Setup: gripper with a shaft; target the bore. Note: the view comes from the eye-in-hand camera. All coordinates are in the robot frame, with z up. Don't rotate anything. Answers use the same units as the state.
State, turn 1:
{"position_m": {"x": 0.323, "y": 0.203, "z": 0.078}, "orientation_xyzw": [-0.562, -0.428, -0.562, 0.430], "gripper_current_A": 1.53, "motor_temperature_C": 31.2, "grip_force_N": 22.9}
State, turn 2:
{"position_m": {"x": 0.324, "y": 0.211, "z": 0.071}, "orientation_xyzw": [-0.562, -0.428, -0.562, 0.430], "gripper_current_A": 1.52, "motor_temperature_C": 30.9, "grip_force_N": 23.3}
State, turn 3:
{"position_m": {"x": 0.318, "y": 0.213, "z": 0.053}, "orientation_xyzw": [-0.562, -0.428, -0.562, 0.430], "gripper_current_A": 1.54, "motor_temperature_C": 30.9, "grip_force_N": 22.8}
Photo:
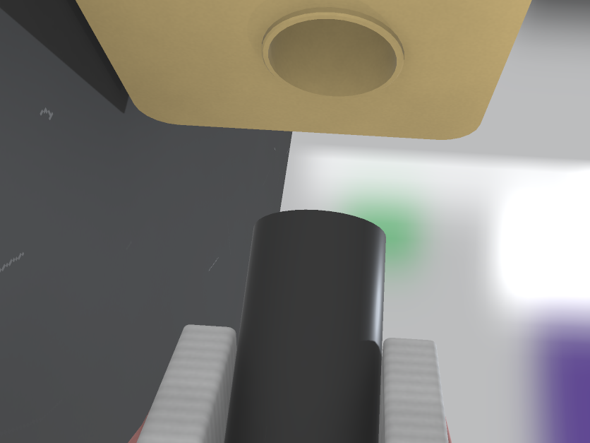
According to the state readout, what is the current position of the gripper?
{"x": 0.318, "y": 0.213, "z": 0.053}
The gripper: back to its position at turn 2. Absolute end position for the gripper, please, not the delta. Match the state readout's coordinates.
{"x": 0.324, "y": 0.211, "z": 0.071}
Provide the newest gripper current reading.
1.54 A
